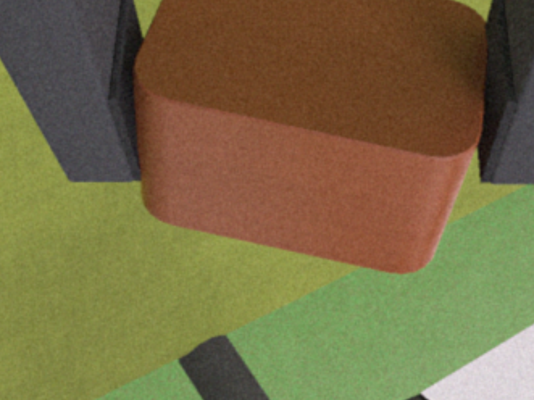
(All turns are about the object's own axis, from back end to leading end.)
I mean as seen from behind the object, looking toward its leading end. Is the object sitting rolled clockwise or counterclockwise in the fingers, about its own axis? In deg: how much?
clockwise, 10°
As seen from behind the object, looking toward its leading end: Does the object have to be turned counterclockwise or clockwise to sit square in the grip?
counterclockwise
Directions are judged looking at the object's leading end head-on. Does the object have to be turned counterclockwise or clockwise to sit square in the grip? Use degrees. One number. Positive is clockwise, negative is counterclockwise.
10
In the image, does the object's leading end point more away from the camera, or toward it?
away
